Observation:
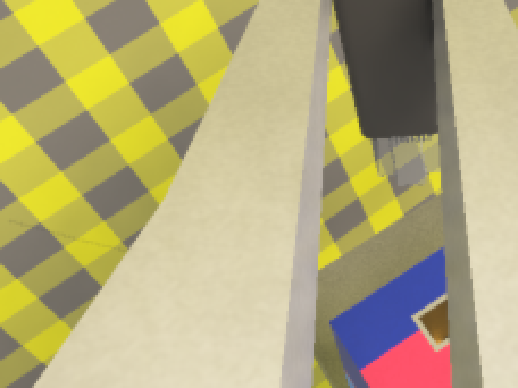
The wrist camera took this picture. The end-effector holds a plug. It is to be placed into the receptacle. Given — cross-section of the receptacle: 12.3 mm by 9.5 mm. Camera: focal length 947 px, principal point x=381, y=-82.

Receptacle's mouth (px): x=451, y=315
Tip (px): x=411, y=159
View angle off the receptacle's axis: 28°
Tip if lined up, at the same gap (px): x=428, y=154
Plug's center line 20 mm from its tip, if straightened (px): x=399, y=85
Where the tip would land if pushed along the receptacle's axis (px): x=437, y=320

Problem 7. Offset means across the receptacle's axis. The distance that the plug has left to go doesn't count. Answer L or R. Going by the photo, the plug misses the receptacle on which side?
L

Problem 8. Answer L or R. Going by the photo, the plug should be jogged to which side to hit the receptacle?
R

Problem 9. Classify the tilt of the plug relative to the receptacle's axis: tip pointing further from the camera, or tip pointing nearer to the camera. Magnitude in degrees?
0°

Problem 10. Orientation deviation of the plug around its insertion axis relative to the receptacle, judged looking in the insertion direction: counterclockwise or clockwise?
clockwise

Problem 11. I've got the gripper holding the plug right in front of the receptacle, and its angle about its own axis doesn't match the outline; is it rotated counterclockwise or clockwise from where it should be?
It's rotated 32° clockwise from where it should be.
